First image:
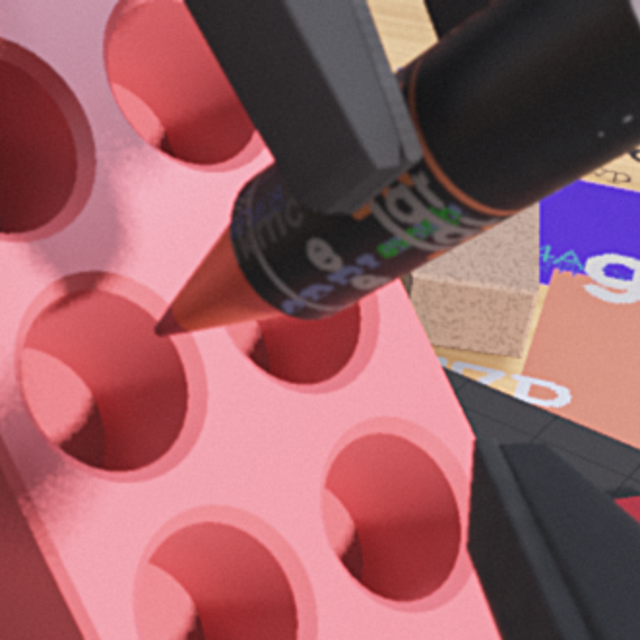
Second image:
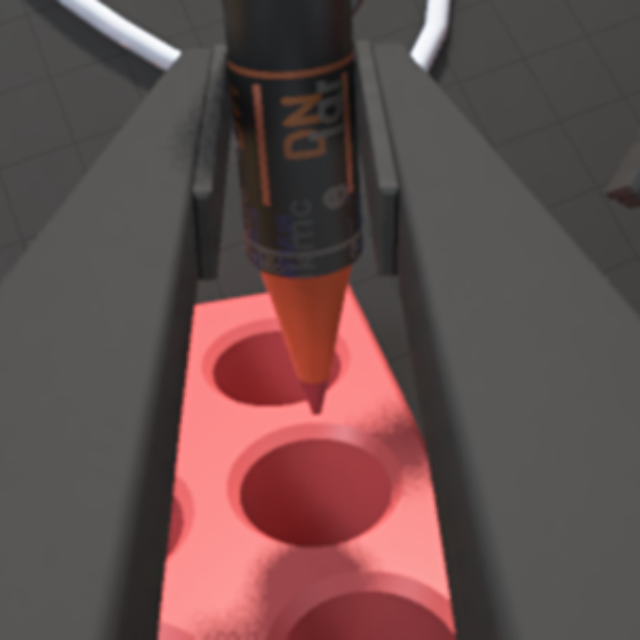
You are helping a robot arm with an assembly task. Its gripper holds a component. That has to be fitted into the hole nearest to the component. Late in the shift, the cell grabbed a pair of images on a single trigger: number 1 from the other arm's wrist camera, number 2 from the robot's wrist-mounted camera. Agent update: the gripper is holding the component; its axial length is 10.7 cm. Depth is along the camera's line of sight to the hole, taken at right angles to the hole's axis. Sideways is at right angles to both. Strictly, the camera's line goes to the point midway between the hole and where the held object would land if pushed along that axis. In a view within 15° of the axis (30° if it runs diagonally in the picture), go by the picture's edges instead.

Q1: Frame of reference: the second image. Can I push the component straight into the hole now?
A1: Yes. It's lined up and straight, so push it straight in.
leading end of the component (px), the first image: [159, 330]
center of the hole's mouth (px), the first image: [114, 375]
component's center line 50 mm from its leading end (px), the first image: [450, 146]
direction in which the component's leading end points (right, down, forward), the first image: [-0.49, 0.18, 0.85]
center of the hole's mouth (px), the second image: [314, 480]
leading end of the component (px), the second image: [316, 412]
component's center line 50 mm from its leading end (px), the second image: [292, 87]
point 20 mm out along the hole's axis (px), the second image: [305, 370]
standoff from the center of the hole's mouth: 0.0136 m
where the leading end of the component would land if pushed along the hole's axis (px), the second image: [322, 485]
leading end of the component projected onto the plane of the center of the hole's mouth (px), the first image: [103, 367]
